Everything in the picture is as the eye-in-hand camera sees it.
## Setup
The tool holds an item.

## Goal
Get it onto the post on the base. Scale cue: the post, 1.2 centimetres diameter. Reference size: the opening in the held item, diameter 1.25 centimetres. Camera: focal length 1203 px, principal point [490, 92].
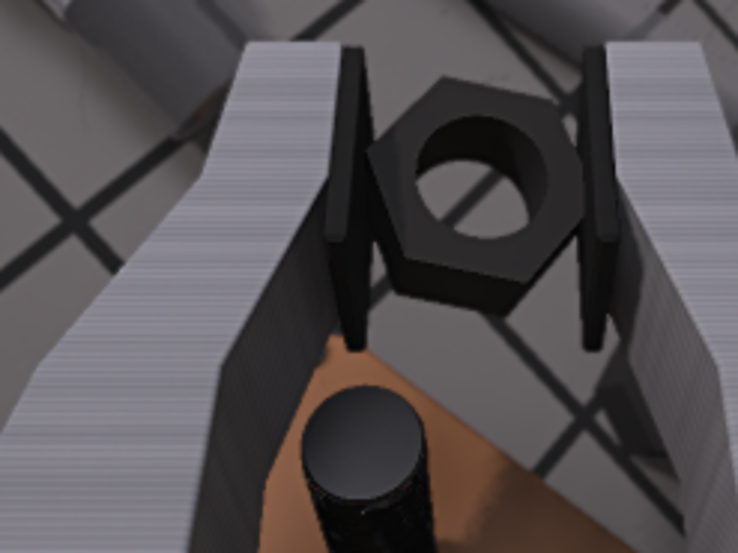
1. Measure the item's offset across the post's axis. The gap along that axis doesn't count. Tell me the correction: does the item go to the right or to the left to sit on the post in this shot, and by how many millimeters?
To the left, 12.0 millimeters
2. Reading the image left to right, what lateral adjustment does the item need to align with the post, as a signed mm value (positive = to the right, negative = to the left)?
-12.0 mm
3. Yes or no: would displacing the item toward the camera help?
Yes
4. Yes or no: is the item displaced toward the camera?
No
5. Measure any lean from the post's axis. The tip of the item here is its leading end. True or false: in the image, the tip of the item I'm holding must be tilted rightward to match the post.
True
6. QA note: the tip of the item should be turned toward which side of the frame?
Right
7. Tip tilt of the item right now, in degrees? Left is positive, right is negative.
+8°
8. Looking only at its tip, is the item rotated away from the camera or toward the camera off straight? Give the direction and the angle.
Away from the camera, 11°
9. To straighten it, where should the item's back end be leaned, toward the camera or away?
It should be leaned away from the camera.
